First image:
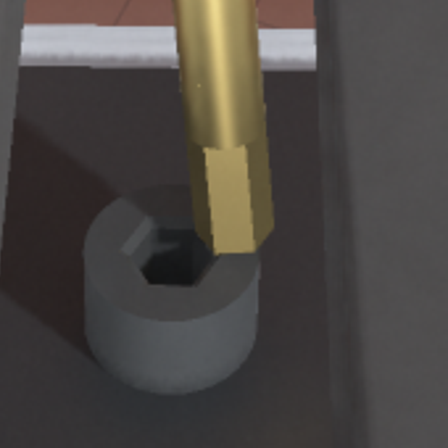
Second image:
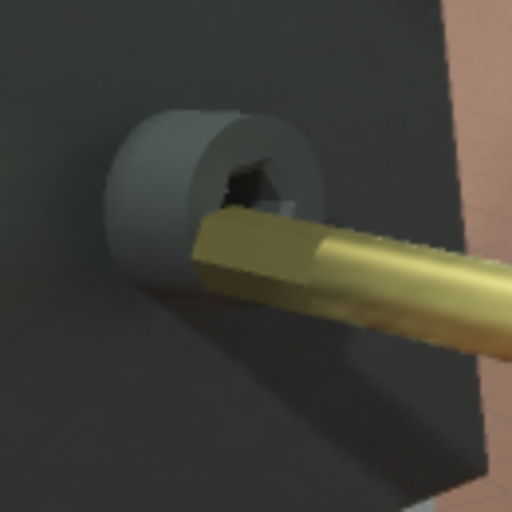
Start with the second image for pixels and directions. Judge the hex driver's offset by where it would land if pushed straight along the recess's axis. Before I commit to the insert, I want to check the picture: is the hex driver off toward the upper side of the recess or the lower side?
It's off toward the lower side in the picture.
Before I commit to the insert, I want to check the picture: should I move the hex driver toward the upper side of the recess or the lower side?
Move it toward the upper side in the picture.
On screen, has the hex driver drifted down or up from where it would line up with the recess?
Down
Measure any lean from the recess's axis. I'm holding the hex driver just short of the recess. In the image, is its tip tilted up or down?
Up
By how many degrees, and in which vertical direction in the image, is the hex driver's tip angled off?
6.0° up
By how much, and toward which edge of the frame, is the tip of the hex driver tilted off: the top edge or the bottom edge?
6.0° toward the top edge
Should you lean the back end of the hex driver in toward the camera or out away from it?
toward
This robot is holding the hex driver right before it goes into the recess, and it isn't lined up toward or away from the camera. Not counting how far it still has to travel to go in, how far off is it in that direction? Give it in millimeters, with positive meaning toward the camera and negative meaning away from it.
+4.1 mm
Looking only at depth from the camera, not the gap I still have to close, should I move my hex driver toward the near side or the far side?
Toward the far side.
